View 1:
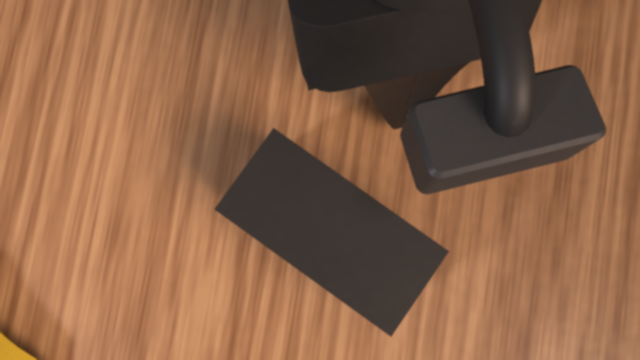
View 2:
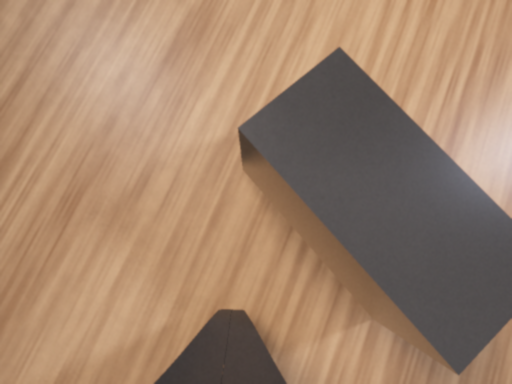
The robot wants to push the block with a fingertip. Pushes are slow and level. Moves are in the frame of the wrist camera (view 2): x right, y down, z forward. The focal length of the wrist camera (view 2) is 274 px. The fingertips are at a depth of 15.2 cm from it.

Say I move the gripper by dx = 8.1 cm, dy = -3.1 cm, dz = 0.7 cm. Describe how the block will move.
It slides, and turns counterclockwise by about 25° (seen from above).
